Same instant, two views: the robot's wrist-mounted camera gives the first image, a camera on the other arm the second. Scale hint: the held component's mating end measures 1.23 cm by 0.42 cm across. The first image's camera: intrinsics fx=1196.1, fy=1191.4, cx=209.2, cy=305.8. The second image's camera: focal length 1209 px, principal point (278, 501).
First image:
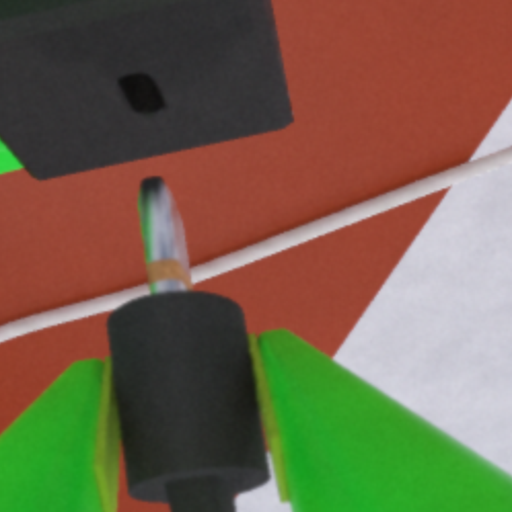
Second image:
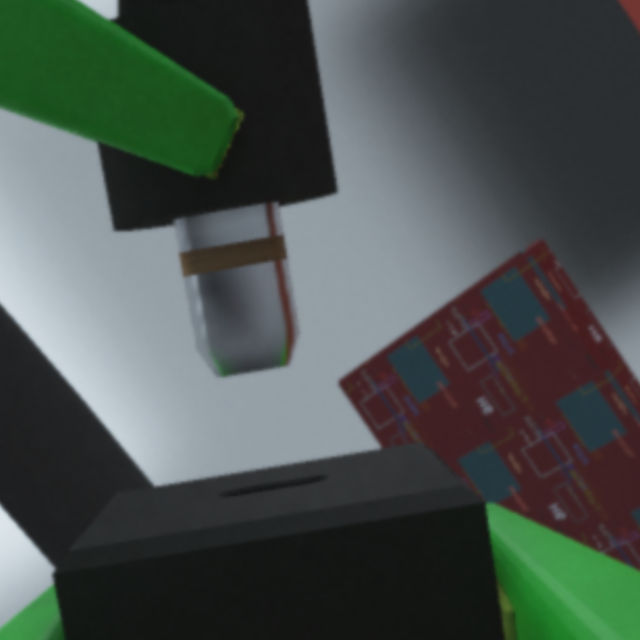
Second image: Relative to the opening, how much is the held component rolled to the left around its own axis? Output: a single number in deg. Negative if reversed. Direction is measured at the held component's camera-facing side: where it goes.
0

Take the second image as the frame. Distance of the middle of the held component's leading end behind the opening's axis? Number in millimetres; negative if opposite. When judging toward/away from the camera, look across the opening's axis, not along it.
+0.2

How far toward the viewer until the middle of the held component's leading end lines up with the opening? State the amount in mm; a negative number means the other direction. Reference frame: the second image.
+0.2

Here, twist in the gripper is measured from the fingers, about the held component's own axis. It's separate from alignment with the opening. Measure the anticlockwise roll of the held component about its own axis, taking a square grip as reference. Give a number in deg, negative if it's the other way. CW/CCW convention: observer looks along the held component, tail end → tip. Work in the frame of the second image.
+7

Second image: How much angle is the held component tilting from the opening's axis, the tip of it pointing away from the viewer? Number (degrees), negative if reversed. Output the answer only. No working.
0

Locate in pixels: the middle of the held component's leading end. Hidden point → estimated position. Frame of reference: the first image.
(156, 189)

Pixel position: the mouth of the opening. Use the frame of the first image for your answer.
(141, 96)

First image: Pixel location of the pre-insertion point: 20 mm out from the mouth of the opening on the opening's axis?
(162, 233)

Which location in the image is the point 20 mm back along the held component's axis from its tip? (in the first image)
(178, 333)

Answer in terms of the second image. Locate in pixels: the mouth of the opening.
(273, 486)

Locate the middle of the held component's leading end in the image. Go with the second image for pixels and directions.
(253, 371)

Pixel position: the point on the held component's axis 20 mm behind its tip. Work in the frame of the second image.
(223, 198)

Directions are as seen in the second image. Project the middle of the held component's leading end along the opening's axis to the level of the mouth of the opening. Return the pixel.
(272, 485)

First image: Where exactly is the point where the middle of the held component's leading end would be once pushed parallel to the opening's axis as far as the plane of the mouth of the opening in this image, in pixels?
(143, 96)

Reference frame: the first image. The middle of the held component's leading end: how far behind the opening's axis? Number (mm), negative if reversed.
0.0

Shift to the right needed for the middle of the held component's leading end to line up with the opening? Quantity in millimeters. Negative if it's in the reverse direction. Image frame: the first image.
-0.2
